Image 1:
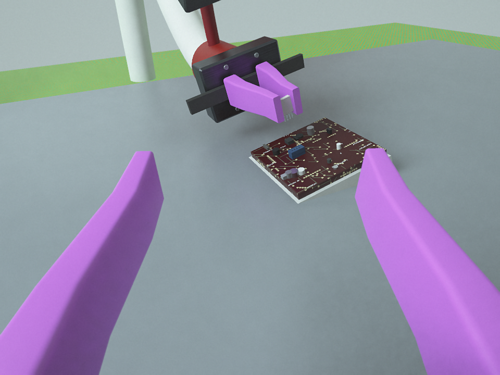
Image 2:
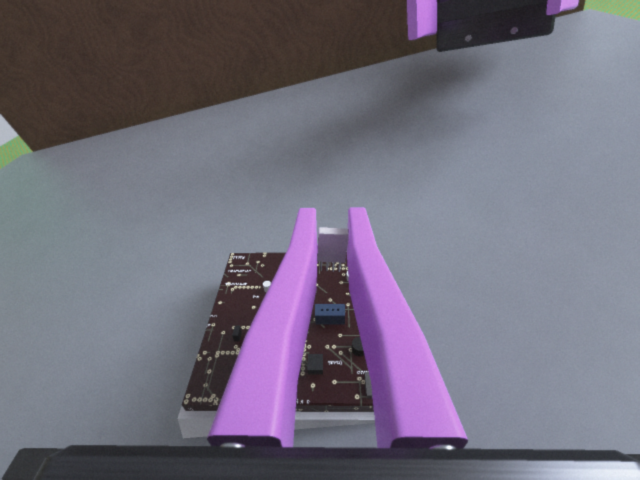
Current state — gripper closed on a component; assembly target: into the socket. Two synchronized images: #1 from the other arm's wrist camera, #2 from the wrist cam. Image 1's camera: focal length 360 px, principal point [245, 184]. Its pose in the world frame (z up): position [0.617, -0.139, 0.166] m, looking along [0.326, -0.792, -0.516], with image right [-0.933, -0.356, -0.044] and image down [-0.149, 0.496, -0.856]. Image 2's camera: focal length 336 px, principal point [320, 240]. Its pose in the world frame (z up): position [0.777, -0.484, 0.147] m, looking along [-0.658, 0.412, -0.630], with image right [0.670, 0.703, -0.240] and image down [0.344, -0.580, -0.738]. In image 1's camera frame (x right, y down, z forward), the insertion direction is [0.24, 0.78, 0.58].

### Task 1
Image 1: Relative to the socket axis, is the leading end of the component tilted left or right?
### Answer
right
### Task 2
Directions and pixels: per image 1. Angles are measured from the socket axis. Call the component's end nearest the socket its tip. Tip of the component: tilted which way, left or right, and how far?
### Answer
4° to the right
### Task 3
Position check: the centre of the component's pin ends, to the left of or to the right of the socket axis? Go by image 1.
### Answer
left
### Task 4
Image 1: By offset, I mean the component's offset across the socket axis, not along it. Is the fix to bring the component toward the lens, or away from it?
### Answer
Toward the lens, 2.4 mm.
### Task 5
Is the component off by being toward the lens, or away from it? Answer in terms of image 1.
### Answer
Away from the lens, 2.4 mm.
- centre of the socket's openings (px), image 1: [296, 148]
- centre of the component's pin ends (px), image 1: [289, 119]
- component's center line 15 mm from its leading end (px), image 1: [284, 104]
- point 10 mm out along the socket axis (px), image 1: [294, 139]
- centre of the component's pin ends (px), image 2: [329, 270]
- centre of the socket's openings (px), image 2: [330, 309]
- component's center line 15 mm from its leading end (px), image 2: [332, 243]
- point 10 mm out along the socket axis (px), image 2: [329, 295]
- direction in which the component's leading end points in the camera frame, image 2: [-0.05, 0.76, 0.65]
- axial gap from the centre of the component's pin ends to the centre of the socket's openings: 29.3 mm
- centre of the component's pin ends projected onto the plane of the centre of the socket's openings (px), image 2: [330, 314]
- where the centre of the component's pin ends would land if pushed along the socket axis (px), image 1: [294, 147]
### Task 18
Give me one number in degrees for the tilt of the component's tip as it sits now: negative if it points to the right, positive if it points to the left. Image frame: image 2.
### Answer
+4°
